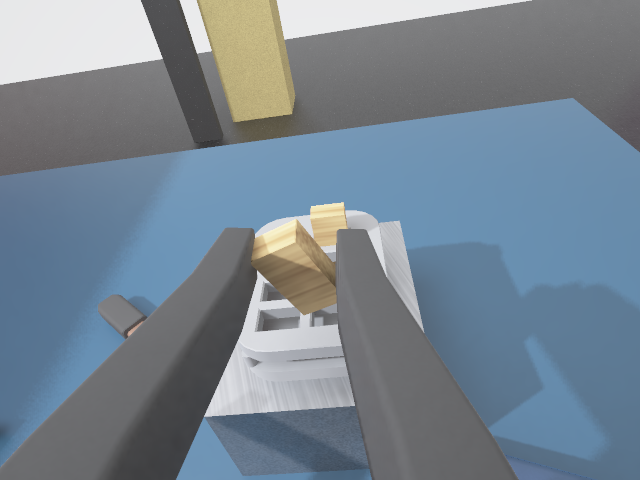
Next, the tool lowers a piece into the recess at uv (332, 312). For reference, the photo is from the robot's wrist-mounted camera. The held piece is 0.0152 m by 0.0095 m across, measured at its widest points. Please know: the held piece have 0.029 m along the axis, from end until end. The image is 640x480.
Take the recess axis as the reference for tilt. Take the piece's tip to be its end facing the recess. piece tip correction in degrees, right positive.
-22

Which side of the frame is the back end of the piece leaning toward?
Left

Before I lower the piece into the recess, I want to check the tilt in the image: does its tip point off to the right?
Yes

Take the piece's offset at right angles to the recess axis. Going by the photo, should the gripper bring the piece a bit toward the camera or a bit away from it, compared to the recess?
A bit away from the camera, 14.4 mm.

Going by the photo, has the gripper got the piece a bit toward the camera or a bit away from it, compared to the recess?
A bit toward the camera, 14.4 mm.
